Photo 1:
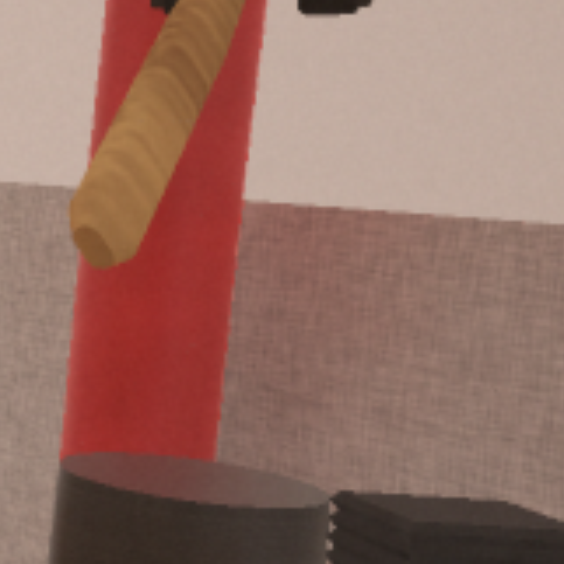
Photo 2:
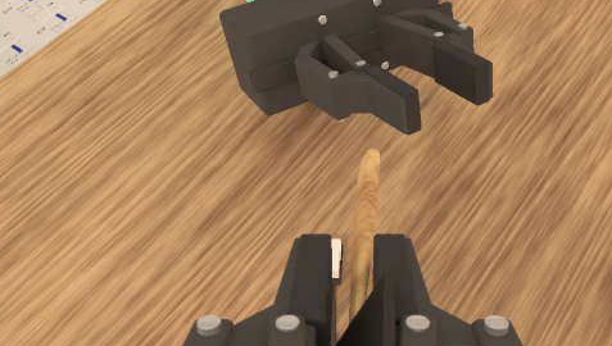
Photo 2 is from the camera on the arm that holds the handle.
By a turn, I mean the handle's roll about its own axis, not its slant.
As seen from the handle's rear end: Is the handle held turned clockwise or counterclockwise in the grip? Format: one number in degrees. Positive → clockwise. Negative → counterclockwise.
28
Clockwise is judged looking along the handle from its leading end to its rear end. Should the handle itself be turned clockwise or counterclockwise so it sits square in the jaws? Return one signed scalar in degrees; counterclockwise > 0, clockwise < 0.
-28
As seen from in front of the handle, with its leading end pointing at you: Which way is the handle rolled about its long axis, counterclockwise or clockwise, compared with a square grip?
Counterclockwise
